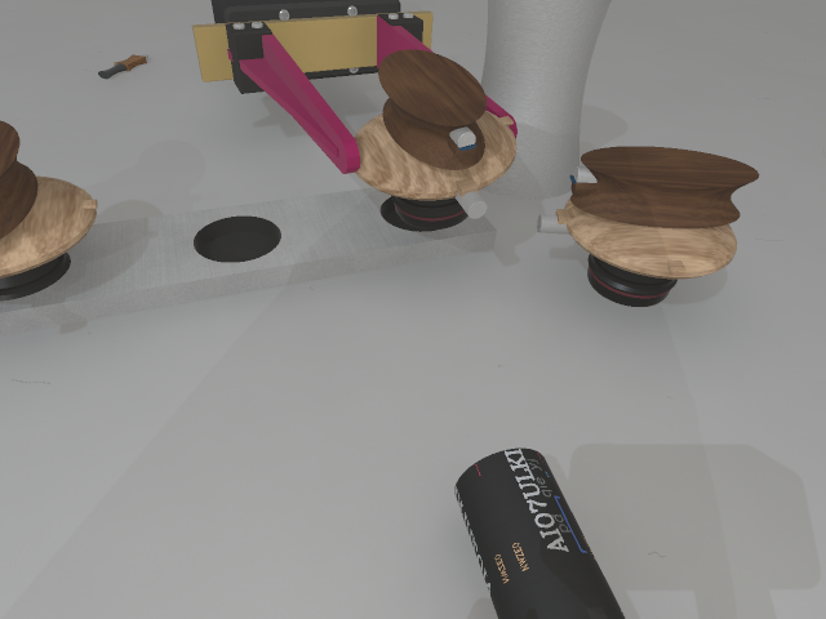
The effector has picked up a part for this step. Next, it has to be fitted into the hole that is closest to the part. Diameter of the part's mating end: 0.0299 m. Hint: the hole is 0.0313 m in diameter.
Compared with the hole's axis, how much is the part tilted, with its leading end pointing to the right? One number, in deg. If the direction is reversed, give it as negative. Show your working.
Leading end at [434, 206]
30 mm back along its center line: [431, 134]
If it were straight, that would be at [440, 129]
The difference has a component of 8.7 px to the left
At about 2.92 px/mm, that's 8.7 / 2.92 = 3.0 mm
Its top leans asin(3.0 / 30) = 6° that way, so its leading end points to the right
Answer: 6
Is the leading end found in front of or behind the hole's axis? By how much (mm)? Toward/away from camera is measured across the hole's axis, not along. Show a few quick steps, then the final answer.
Leading end at [434, 206], hole at [418, 210]
Gap along the axis ≈ 9.5 mm
Pushed straight in, it lands at [432, 227]
Its miss has a component of 15.6 px toward the viewer
Scale that way ≈ 1.31 px/mm
Offset = 15.6 / 1.31 = 11.9 mm
Answer: 11.9 mm in front
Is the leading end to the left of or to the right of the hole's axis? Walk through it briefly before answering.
Leading end at [434, 206], hole at [418, 210]
Gap along the axis ≈ 9.5 mm
Pushed straight in, it lands at [432, 227]
Its miss has a component of 15.1 px to the right
Scale that way ≈ 2.52 px/mm
Offset = 15.1 / 2.52 = 6.0 mm
Answer: Right
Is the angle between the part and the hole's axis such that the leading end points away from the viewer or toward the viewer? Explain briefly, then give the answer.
If it were straight, the part would be seen about 60° from end-on
It's seen about 53° from end-on
Its top leans 60 - 53 = 7° toward the viewer, so its leading end points away from the viewer
Answer: Away
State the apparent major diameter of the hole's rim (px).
77
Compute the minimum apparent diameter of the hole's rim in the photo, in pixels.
39
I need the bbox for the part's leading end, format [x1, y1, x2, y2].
[397, 184, 472, 229]
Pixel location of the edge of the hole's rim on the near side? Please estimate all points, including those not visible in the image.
[416, 231]
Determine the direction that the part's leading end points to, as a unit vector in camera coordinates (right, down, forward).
[0.06, 0.68, 0.73]
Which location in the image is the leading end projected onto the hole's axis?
[420, 189]
